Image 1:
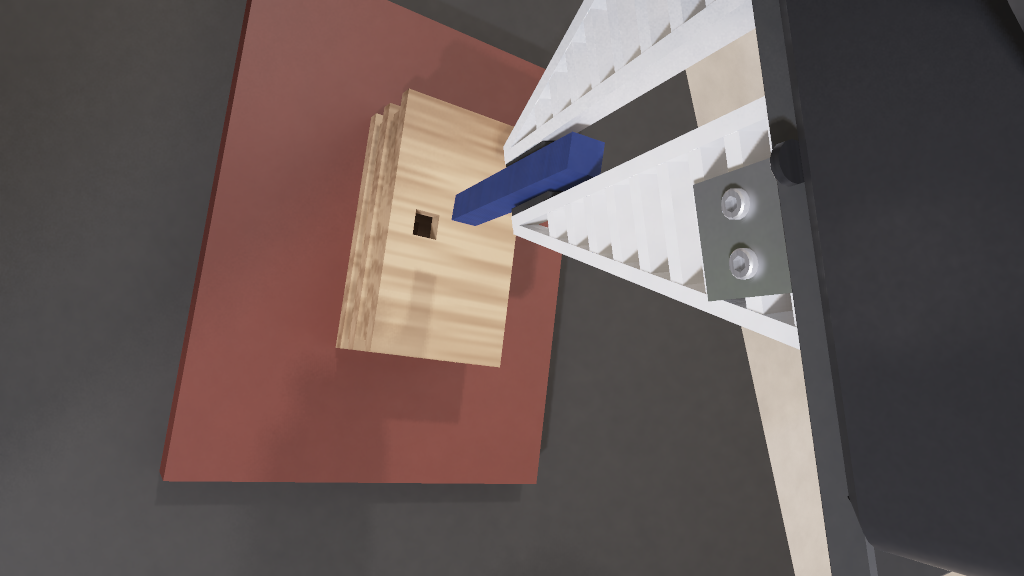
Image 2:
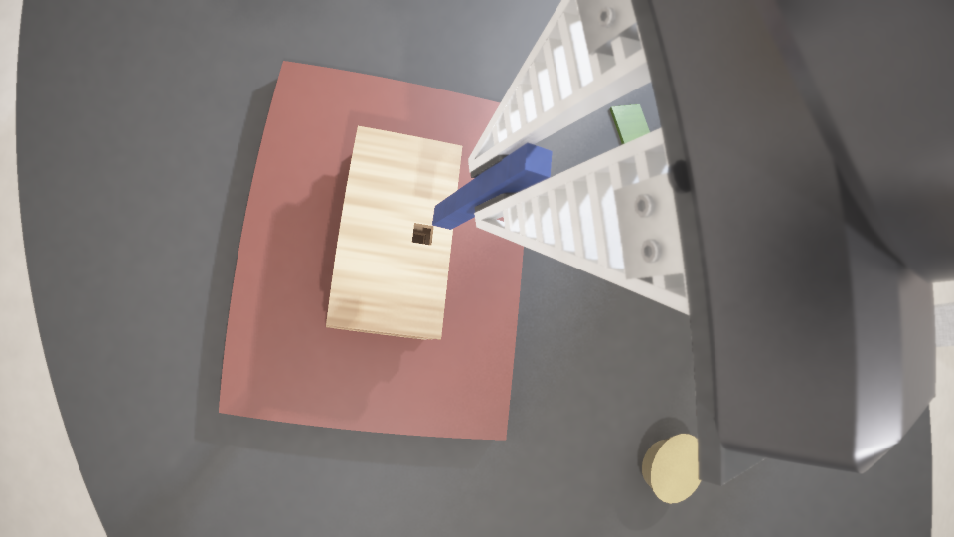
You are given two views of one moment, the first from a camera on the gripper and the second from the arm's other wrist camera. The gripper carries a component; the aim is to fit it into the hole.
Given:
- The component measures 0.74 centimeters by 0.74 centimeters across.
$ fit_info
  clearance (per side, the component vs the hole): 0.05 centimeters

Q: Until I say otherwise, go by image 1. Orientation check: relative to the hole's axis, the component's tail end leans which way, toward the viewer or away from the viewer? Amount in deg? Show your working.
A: Tip at (465, 210)
50 mm back along its center line: (548, 172)
If it were straight, that would be at (574, 177)
The difference has a component of 22.8 px toward the viewer
At about 3.59 px/mm, that's 22.8 / 3.59 = 6.4 mm
Its tail end leans asin(6.4 / 50) = 7° that way, so its tip points away from the viewer
=> Toward, 7°

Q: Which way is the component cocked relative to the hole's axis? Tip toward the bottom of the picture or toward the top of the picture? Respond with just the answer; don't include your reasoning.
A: Down

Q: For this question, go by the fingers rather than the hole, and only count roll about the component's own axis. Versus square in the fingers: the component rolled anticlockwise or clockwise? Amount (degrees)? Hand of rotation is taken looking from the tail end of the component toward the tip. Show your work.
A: Across its tip, its midline runs from (463, 223) to (467, 198)
Square in the fingers, that would run from (466, 223) to (464, 197)
So it's rolled about 16° clockwise
=> Clockwise, 16°
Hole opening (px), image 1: (426, 224)
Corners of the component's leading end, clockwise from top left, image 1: (455, 194), (479, 201), (475, 226), (451, 220)
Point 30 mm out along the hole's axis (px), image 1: (471, 211)
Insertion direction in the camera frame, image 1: [-0.54, 0.04, 0.84]
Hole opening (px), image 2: (423, 234)
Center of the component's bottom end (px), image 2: (442, 217)
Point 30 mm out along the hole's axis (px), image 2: (439, 216)
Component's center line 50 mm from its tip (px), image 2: (509, 177)
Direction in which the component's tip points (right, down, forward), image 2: [-0.42, 0.13, 0.90]
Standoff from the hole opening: 29.3 mm
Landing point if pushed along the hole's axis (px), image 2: (426, 234)
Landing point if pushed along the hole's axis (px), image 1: (422, 223)
